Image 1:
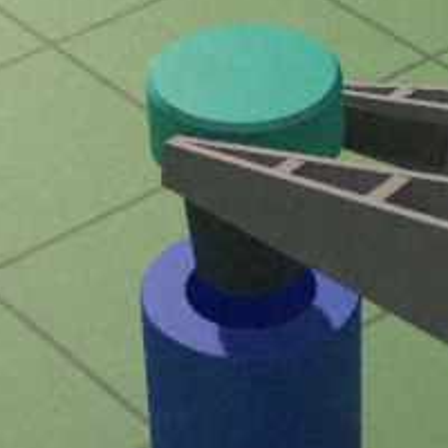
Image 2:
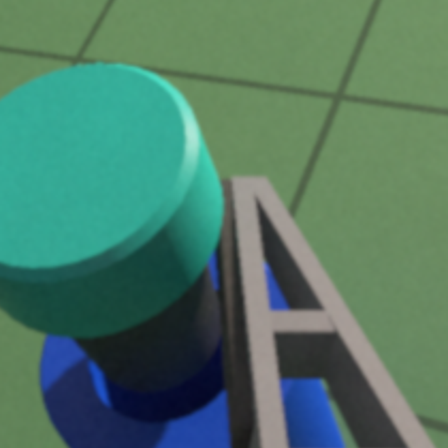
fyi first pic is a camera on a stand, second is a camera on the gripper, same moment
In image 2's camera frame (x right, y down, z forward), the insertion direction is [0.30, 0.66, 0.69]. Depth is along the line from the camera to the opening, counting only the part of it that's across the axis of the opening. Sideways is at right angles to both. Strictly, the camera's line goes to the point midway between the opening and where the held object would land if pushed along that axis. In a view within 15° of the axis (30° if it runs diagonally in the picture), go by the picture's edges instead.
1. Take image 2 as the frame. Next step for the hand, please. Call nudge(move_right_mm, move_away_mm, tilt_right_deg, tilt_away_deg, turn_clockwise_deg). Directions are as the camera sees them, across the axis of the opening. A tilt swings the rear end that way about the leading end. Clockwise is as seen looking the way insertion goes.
nudge(0.0, 0.1, 0, 0, 0)
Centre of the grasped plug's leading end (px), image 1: (250, 262)
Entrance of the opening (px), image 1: (251, 287)
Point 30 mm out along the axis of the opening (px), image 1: (245, 120)
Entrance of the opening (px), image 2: (164, 347)
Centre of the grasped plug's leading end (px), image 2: (155, 328)
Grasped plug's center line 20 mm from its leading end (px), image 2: (104, 235)
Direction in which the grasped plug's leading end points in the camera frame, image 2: [0.30, 0.66, 0.69]
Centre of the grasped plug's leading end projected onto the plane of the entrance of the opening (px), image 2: (165, 347)
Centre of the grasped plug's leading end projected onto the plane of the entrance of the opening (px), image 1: (251, 287)

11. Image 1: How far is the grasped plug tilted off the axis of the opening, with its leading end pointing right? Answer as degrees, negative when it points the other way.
0
